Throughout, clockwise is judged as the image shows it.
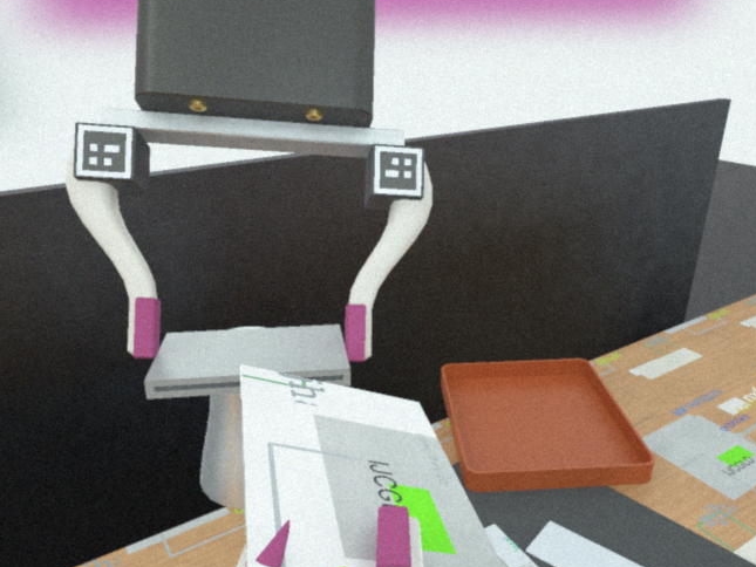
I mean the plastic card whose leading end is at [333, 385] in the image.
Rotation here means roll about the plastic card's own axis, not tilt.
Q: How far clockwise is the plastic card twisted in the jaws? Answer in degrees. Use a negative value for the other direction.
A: 21
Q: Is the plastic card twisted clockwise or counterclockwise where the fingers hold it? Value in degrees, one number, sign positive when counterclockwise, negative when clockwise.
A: -21
